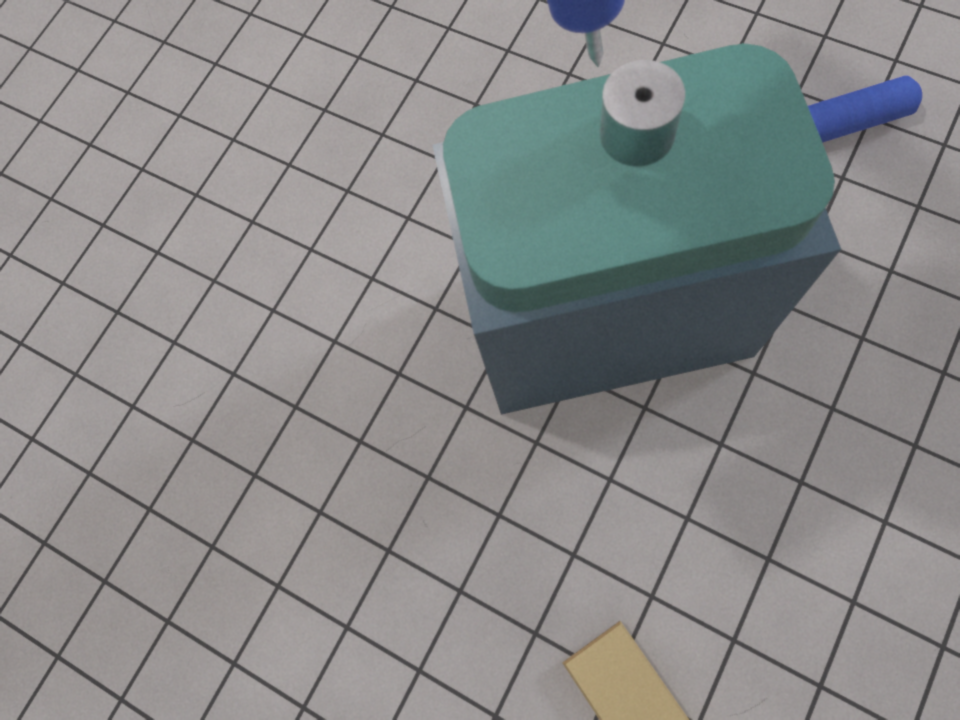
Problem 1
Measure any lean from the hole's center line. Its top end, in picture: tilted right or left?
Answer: left

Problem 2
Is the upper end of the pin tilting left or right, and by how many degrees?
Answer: Left, 7 degrees

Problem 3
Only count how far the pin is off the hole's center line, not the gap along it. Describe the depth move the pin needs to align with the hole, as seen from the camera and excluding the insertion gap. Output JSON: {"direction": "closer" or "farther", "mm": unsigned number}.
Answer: {"direction": "closer", "mm": 2.9}

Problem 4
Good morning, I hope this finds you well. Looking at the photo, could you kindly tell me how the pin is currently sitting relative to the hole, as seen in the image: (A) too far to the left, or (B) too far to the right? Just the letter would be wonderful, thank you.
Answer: A

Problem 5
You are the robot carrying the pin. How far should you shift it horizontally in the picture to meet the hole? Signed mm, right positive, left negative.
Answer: +8.0 mm

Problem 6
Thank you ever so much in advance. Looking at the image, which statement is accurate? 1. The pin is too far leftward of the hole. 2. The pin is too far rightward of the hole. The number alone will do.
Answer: 1

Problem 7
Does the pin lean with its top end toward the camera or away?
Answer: toward

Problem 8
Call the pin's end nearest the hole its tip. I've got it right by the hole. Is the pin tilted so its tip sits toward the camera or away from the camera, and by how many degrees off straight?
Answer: Tip away from the camera, 5°

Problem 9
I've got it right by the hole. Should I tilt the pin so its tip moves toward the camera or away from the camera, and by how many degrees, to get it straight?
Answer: Tip toward the camera, 5°
